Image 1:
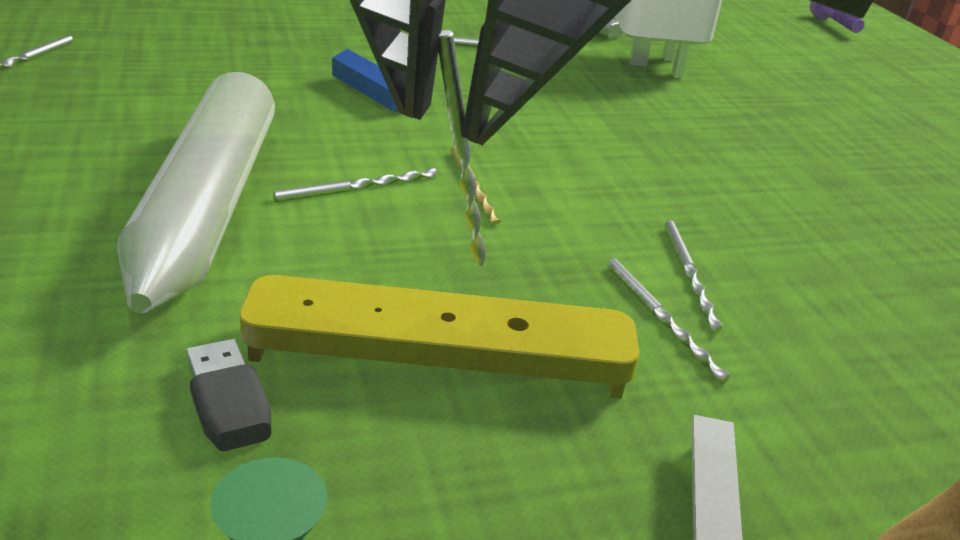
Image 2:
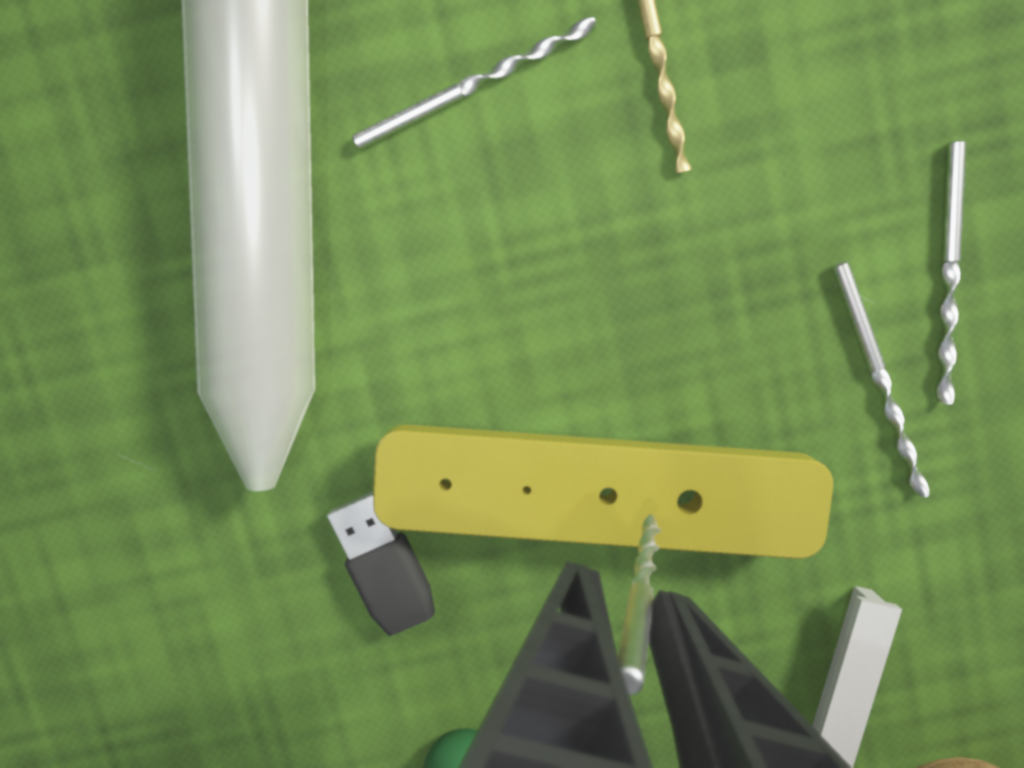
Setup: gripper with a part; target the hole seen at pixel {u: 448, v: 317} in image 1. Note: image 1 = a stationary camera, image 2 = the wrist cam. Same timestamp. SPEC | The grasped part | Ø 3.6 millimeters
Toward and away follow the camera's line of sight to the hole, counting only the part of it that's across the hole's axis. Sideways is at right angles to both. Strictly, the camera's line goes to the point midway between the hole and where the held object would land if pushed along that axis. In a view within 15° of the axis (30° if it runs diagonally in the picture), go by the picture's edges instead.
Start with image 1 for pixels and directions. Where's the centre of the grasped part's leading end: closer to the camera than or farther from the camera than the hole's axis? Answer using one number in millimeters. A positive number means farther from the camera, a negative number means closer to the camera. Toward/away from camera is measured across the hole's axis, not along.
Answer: 0.4
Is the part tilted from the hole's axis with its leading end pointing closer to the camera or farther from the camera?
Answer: farther
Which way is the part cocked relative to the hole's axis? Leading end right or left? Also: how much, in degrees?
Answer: 13° right
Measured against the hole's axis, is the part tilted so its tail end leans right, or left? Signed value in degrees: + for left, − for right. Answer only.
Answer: 13
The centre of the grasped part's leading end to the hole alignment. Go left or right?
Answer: left
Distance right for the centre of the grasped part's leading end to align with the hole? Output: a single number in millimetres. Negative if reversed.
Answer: -6.4
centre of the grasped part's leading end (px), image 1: (480, 262)
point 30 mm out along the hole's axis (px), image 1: (458, 215)
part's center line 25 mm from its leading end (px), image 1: (466, 172)
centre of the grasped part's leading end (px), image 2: (652, 522)
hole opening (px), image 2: (608, 496)
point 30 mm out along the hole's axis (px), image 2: (629, 545)
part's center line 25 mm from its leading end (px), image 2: (644, 574)
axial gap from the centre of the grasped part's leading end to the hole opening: 17.3 mm
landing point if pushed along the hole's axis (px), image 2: (637, 496)
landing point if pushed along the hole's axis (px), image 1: (473, 318)
